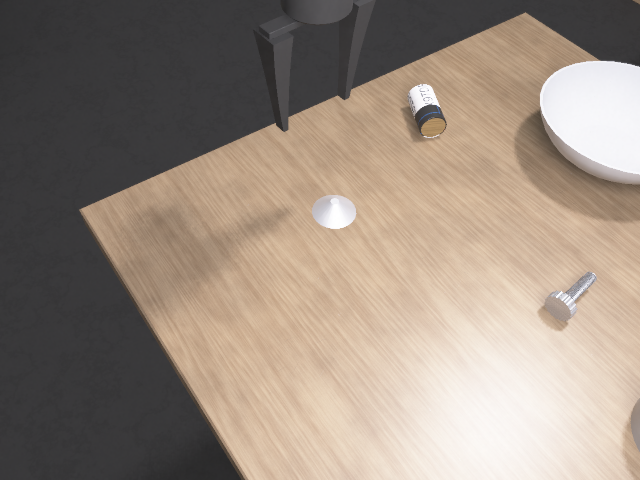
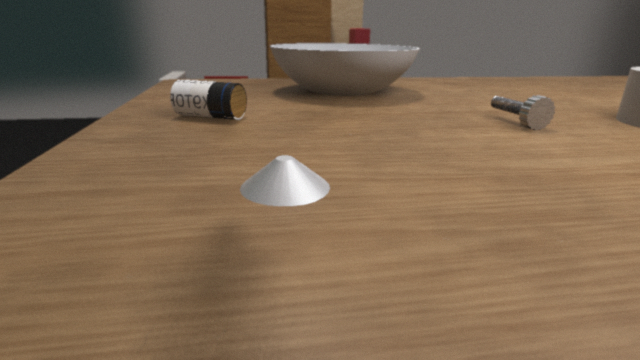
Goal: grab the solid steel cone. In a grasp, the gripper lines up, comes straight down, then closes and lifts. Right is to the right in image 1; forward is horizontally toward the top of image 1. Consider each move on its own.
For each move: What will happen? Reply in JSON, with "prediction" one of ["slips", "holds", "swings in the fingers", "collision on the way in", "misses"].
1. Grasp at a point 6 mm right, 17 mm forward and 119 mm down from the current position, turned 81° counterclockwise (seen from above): {"prediction": "collision on the way in"}
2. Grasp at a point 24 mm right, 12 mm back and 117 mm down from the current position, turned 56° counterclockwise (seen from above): {"prediction": "slips"}
